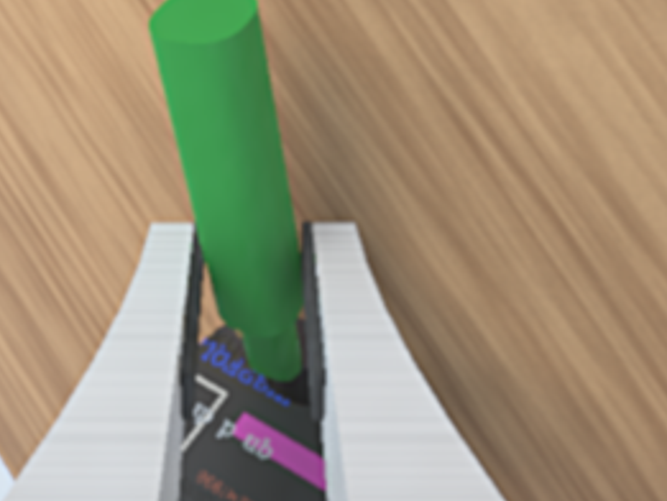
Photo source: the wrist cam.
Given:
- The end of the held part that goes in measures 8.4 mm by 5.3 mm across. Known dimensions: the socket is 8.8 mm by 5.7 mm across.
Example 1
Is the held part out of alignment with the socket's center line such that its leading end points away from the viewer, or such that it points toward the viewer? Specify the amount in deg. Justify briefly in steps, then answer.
If it were straight, the held part would be seen about 42° from end-on
It's seen about 36° from end-on
Its rear end leans 42 - 36 = 6° toward the viewer, so its leading end points away from the viewer
=> Away, 6 degrees
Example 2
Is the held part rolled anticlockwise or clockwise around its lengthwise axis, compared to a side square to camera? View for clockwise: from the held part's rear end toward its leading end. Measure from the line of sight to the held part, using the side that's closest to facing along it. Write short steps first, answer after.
Across its leading end, its midline runs from [251, 355] to [299, 369]
Square to the camera, that would run from [249, 369] to [300, 355]
So it's rolled about 33° clockwise
=> Clockwise
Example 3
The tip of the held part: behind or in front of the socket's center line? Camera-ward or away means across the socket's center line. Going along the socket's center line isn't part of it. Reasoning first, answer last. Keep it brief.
Leading end at [275, 362], socket at [295, 382]
Gap along the axis ≈ 1.8 mm
Pushed straight in, it lands at [276, 371]
Its miss has a component of 13.9 px away from the viewer
Scale that way ≈ 5.84 px/mm
Offset = 13.9 / 5.84 = 2.4 mm
=> Behind
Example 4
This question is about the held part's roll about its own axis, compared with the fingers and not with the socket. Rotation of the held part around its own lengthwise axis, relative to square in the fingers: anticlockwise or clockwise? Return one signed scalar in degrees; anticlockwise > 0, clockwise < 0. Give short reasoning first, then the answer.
Across its leading end, its midline runs from [251, 355] to [299, 369]
Square in the fingers, that would run from [249, 365] to [301, 359]
So it's rolled about 23° clockwise
=> -23
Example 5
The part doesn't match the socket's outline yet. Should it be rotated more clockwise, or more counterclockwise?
It should be rotated more clockwise.
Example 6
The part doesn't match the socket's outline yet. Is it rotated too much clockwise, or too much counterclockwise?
It's rotated too much counterclockwise.
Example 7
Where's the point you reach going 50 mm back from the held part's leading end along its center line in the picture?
[219, 94]
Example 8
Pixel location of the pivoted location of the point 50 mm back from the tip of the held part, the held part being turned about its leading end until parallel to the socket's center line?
[230, 70]
